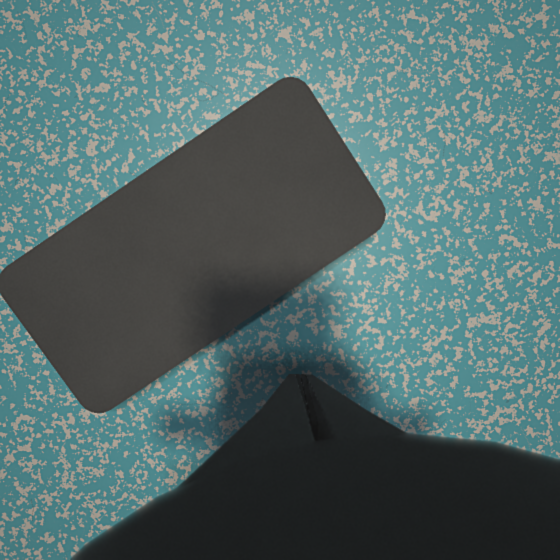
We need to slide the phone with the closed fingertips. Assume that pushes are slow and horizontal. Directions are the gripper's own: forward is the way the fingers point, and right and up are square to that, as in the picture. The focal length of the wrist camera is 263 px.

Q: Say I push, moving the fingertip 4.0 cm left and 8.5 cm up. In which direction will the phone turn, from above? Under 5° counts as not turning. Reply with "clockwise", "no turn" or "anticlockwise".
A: anticlockwise
